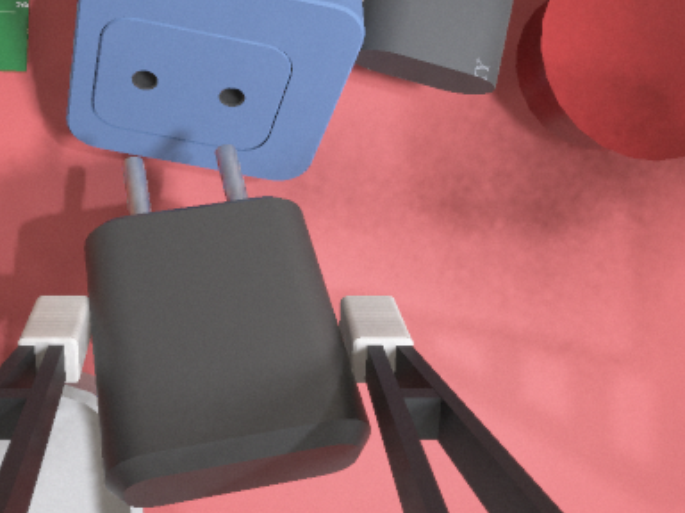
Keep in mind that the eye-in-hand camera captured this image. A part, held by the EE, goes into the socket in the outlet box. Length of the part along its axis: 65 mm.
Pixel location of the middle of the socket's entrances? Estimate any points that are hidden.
(188, 88)

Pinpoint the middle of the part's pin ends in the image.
(179, 155)

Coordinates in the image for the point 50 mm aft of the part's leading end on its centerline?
(225, 383)

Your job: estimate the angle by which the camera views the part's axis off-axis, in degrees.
49 degrees

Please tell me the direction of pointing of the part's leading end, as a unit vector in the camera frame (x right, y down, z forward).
[-0.18, -0.71, 0.68]

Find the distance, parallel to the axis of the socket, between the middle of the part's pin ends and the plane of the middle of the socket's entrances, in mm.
15.9 mm

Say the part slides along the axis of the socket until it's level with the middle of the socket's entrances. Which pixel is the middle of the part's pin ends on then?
(186, 102)

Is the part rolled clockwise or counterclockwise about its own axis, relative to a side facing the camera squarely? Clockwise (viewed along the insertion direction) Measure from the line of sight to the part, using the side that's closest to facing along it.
Clockwise

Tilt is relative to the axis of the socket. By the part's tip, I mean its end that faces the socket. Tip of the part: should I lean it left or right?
Right.

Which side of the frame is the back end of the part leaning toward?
Right

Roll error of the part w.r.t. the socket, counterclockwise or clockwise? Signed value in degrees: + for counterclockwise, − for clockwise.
11

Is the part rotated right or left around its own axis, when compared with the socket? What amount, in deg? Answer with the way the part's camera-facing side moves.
Left, 11 degrees

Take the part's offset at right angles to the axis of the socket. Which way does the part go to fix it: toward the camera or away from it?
Toward the camera, 4.0 mm.

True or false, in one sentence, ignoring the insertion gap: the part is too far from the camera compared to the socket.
True, it is too far from the camera.

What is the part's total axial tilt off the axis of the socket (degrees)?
14 degrees
